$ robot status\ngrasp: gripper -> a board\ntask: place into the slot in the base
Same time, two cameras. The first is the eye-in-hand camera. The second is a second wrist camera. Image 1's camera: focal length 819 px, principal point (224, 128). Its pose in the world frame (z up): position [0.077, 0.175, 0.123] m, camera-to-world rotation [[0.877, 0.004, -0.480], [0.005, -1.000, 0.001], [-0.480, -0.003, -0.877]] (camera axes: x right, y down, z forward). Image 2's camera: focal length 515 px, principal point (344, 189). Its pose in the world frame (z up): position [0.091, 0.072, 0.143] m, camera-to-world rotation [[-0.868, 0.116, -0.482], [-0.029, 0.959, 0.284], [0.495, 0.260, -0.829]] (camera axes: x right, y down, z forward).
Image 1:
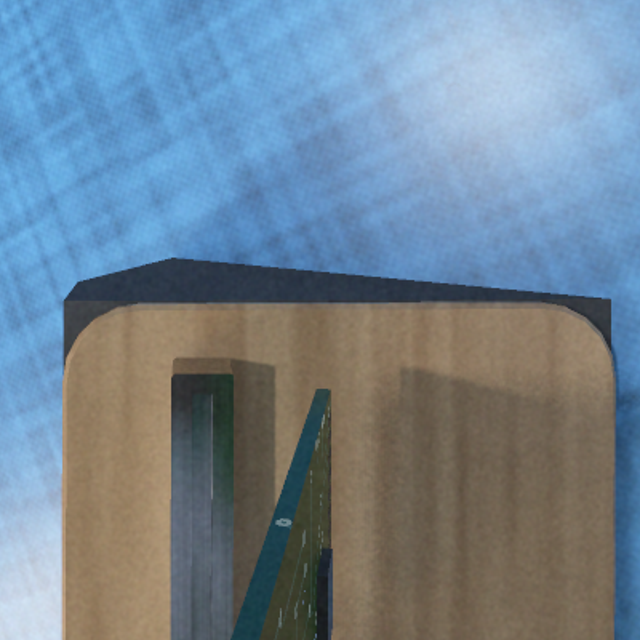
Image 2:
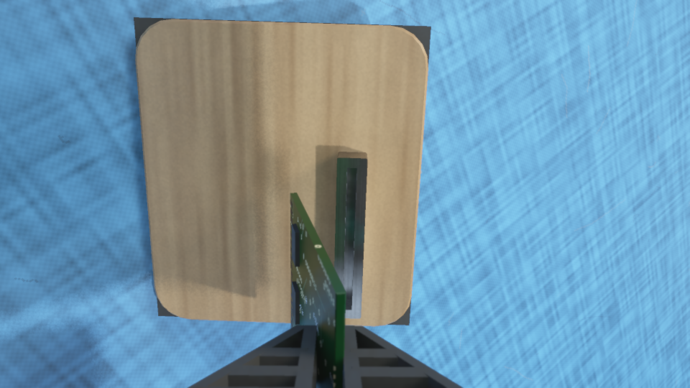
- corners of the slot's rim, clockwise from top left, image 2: (347, 167), (357, 168), (351, 310), (342, 309)
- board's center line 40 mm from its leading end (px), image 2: (325, 365)
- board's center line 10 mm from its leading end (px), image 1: (314, 612)
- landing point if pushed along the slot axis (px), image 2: (297, 253)
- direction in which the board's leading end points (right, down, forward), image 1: [0.21, 0.01, 0.98]
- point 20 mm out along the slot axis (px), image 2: (348, 276)
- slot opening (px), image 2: (349, 241)
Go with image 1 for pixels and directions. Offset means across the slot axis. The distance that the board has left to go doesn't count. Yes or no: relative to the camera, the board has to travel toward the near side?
No
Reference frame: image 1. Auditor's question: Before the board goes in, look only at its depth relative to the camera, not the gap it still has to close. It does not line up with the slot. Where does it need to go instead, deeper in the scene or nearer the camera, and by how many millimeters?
Deeper in the scene, 1.6 mm
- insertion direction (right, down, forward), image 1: [-0.04, 0.00, 1.00]
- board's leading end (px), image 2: (293, 267)
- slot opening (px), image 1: (201, 557)
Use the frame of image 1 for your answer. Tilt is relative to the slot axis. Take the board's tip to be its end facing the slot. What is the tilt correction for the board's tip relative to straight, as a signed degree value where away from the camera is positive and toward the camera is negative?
-3°
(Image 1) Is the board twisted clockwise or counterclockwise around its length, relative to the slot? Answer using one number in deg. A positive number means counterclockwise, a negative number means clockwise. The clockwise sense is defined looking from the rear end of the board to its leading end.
0
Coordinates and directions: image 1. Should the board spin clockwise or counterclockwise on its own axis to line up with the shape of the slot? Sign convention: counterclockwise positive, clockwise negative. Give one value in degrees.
0
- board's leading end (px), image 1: (323, 561)
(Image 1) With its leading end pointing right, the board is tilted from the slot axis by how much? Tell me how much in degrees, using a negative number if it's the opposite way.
14
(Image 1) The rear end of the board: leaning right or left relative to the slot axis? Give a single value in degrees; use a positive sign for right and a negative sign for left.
-14
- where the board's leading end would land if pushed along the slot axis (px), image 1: (312, 524)
